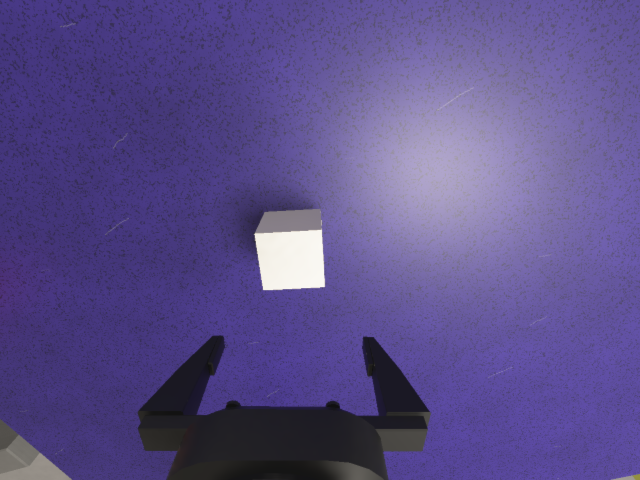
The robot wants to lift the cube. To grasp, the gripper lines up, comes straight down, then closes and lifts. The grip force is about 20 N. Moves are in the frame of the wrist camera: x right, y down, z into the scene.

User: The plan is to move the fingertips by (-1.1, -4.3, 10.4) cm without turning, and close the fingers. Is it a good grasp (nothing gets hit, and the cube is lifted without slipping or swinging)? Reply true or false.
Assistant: true
